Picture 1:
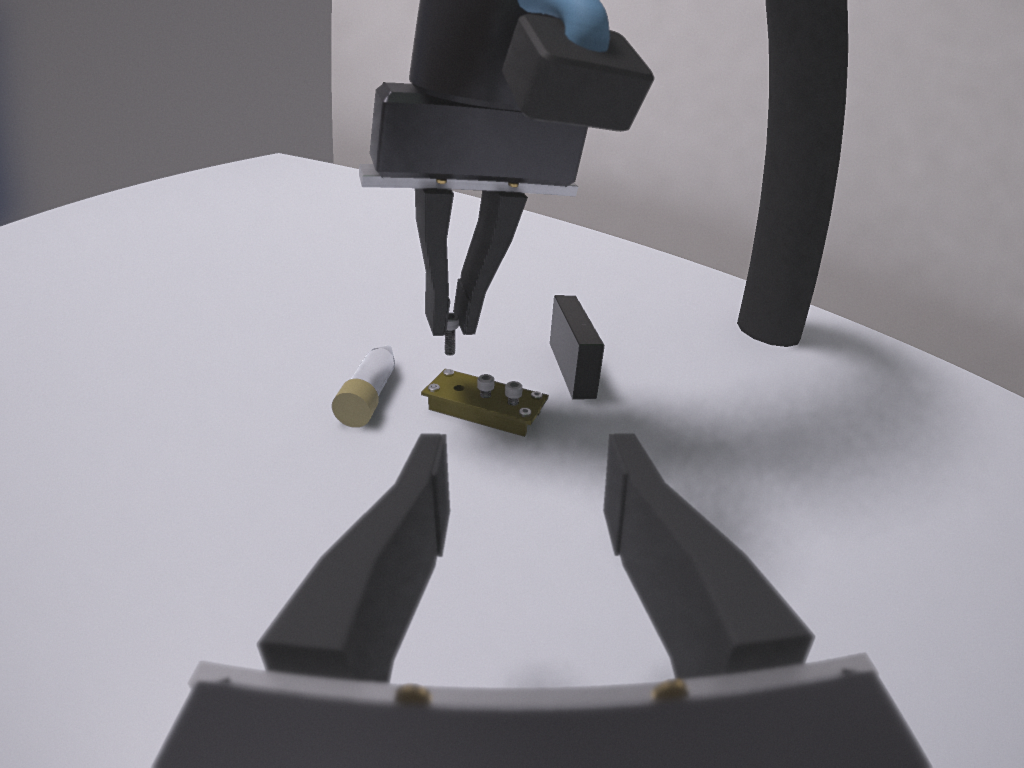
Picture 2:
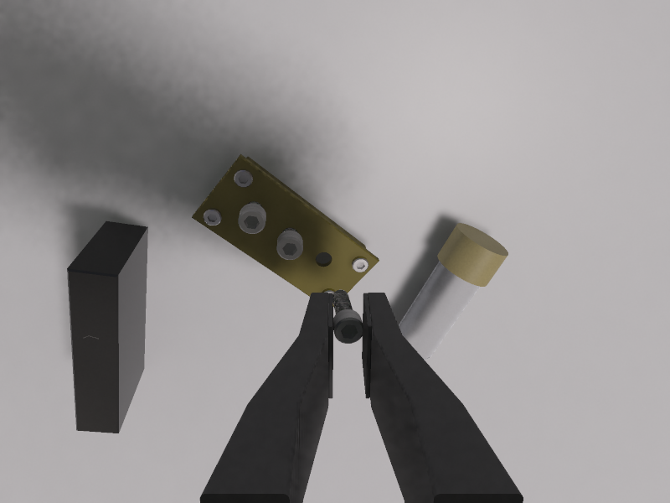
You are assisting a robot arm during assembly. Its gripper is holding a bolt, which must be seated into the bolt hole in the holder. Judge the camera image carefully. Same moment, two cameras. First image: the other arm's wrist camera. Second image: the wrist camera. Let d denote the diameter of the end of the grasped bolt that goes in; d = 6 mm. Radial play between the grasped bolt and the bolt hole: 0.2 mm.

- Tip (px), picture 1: (450, 352)
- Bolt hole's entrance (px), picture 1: (458, 388)
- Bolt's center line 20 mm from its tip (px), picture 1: (450, 322)
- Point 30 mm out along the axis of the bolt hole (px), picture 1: (459, 341)
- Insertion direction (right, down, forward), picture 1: [-0.05, 0.85, 0.52]
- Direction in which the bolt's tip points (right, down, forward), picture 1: [-0.07, 0.78, 0.62]
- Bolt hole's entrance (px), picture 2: (323, 259)
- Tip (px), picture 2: (340, 296)
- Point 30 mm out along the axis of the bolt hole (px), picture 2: (329, 302)
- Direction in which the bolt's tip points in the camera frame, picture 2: [-0.11, -0.36, 0.93]
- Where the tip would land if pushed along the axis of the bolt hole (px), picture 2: (335, 266)
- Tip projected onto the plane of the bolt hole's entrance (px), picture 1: (450, 386)

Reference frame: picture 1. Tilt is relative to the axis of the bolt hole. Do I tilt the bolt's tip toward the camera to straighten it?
Yes.

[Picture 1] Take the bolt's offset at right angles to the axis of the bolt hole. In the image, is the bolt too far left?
Yes

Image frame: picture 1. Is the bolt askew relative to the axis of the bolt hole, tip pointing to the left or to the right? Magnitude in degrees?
0°

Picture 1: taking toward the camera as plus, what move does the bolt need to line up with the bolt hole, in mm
+2 mm

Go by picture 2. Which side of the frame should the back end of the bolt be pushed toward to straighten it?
Left

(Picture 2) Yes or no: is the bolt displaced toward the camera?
No

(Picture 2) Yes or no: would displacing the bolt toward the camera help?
Yes
